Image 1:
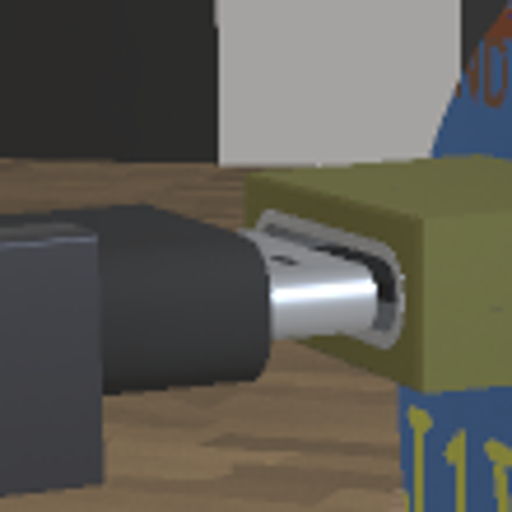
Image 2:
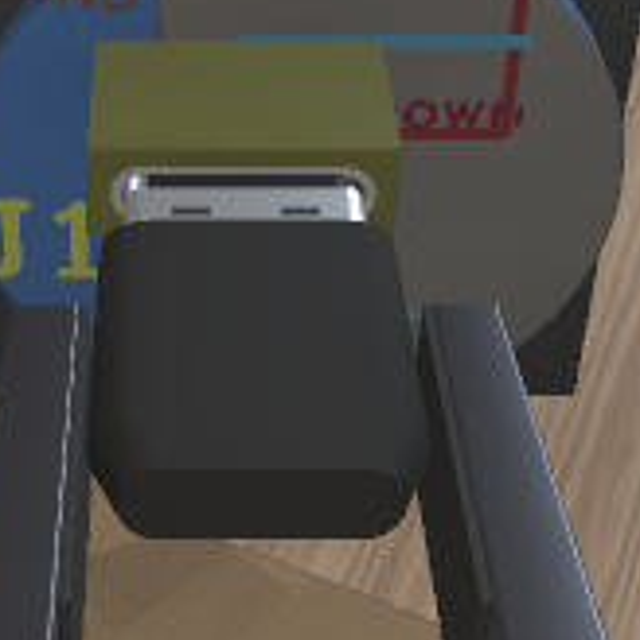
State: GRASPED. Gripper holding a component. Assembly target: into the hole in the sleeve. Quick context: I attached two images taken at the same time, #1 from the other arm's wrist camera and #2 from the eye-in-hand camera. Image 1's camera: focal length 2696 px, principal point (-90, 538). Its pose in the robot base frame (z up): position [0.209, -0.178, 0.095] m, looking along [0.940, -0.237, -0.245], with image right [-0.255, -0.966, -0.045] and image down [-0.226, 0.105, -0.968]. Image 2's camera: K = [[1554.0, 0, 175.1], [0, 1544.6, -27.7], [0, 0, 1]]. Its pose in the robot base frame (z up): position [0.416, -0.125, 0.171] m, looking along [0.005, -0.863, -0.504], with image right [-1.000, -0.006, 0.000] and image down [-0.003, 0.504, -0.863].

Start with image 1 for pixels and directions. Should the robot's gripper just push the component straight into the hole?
Yes. It's lined up and straight, so push it straight in.
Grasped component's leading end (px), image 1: (307, 278)
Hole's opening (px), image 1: (324, 275)
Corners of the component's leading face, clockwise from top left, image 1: (244, 227), (377, 268), (377, 335), (245, 286)
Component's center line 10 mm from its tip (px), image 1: (190, 288)
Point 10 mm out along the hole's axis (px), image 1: (207, 286)
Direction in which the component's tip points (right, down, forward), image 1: [0.96, -0.11, 0.24]
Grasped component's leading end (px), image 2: (243, 203)
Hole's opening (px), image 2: (243, 195)
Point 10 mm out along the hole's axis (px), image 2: (246, 253)
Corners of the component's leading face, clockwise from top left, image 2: (124, 186), (363, 186), (360, 221), (125, 221)
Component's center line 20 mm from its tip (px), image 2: (251, 329)
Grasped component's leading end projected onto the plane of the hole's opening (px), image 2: (243, 195)
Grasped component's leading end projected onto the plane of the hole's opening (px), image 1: (324, 276)
